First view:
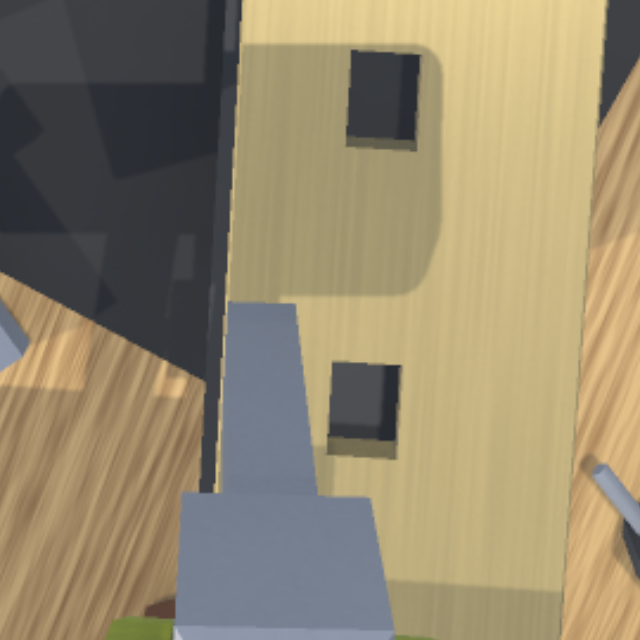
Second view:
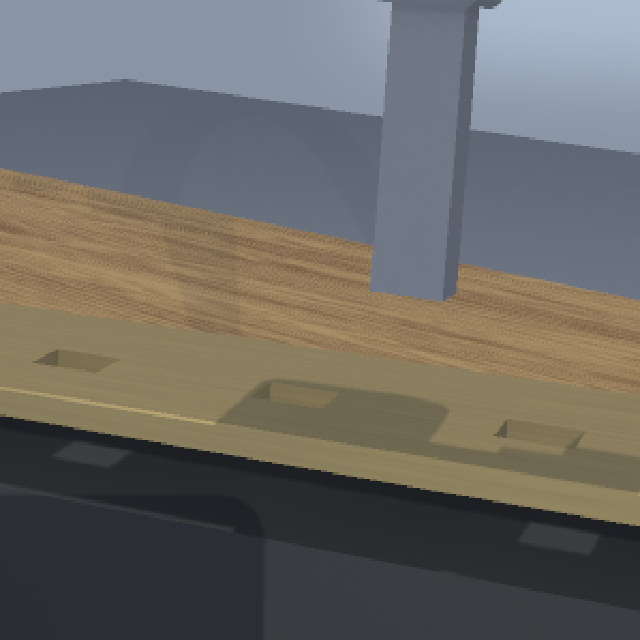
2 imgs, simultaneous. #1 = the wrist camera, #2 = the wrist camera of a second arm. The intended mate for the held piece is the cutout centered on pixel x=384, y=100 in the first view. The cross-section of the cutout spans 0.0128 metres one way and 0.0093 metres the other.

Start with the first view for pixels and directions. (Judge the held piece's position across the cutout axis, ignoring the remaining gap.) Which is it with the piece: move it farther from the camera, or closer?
Move it closer to the camera, 23.0 mm.
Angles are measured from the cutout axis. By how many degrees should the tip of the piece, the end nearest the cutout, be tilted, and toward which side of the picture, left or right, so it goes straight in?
4° to the right
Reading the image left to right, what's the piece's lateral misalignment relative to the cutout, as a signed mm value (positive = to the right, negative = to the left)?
-14.7 mm
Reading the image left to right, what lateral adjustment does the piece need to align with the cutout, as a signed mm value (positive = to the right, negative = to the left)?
+14.7 mm
